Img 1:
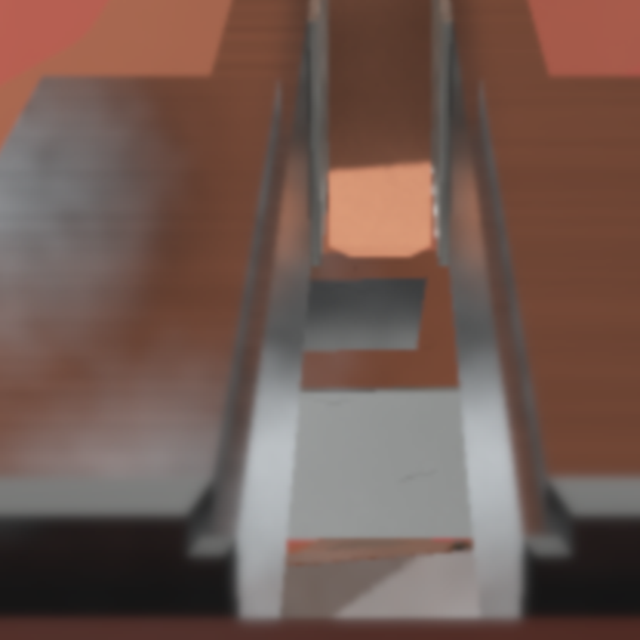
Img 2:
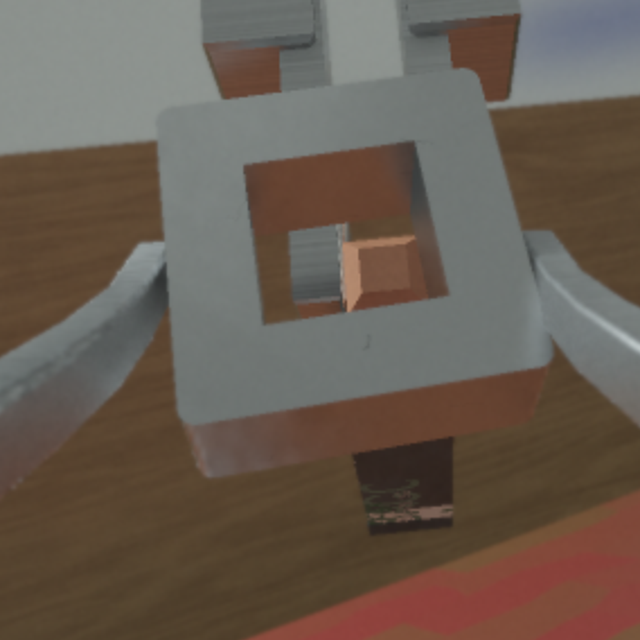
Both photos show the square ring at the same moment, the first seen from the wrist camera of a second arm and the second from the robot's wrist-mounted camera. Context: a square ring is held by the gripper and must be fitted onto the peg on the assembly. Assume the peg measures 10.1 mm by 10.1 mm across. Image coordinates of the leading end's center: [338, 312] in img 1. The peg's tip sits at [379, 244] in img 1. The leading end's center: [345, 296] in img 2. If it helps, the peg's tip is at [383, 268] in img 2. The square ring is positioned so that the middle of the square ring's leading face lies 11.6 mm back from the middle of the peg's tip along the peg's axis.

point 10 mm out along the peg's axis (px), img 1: [379, 334]
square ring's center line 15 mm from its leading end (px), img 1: [347, 440]
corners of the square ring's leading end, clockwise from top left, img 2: [174, 184], [465, 142], [537, 422], [198, 481]
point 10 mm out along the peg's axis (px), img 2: [379, 232]
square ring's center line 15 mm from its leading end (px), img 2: [342, 231]
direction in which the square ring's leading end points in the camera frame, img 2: [-0.03, 0.58, 0.81]
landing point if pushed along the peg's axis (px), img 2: [352, 334]
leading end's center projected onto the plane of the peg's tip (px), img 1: [337, 213]
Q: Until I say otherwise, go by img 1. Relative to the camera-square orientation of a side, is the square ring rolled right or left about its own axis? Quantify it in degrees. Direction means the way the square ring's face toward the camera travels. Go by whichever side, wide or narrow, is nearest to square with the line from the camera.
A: left, 9 degrees
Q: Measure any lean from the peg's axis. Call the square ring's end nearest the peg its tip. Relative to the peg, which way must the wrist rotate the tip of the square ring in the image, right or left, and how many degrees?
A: Right, 4 degrees
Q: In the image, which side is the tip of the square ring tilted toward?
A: Left
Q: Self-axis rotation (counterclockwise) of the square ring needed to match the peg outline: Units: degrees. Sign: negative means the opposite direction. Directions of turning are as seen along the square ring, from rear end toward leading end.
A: -5
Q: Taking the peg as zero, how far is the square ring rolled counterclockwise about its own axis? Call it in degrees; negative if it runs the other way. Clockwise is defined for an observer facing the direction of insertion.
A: 5
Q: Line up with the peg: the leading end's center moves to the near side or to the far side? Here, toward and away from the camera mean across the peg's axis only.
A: near side
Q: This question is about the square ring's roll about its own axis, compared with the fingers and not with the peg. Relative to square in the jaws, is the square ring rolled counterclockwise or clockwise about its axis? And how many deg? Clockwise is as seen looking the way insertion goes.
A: counterclockwise, 8 degrees
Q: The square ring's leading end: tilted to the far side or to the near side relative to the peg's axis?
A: far side
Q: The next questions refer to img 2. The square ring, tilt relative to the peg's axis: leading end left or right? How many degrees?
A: left, 4 degrees
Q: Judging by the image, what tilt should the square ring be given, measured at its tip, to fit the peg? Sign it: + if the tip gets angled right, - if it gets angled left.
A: 4°
